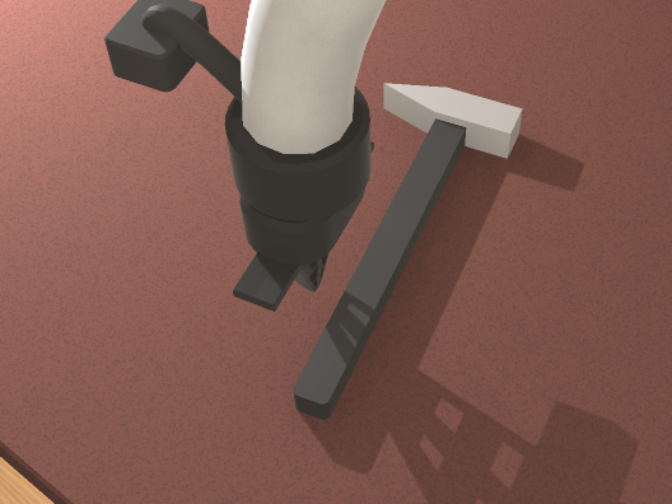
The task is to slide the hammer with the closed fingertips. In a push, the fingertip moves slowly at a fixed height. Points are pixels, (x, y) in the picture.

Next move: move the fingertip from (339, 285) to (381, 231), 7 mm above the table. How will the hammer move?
It slides along with almost no turn.
